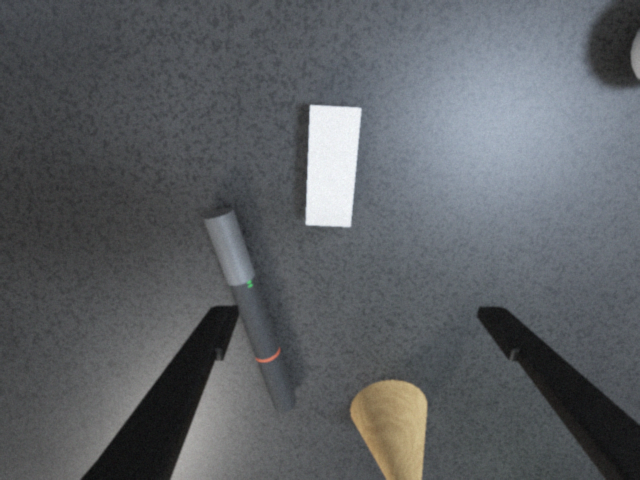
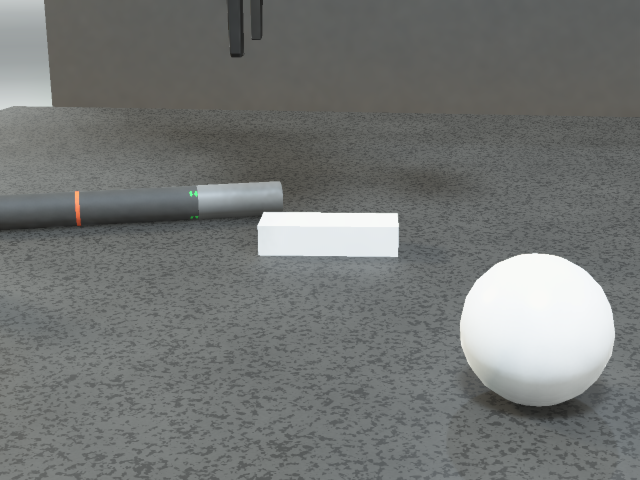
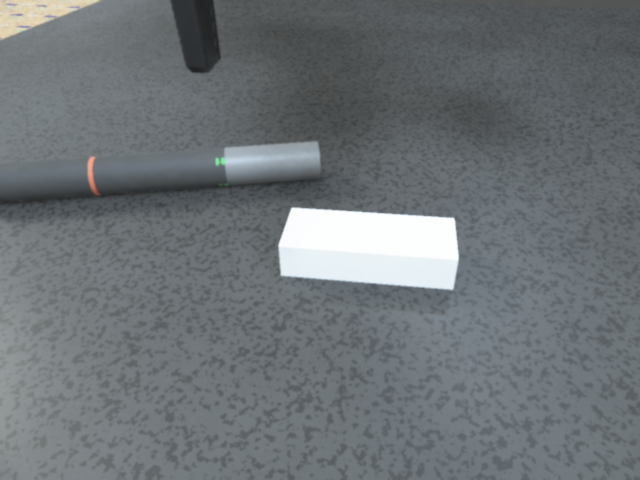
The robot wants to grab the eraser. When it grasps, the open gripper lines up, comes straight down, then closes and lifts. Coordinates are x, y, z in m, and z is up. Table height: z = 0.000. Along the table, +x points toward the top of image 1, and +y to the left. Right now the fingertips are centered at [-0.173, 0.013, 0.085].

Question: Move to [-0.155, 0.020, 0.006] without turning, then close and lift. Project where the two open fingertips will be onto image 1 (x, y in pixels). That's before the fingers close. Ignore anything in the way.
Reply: [253, 193] and [404, 195]

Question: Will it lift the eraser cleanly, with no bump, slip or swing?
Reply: Yes.

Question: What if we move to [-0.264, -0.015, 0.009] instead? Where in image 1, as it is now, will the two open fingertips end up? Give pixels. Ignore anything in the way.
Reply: [320, 359] and [442, 360]

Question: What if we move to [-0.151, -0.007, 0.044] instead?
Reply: [302, 206] and [491, 208]

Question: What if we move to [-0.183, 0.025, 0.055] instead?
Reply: [227, 289] and [414, 290]

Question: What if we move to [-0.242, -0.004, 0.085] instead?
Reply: [294, 450] and [486, 449]

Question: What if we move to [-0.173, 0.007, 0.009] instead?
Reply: [279, 228] and [426, 229]
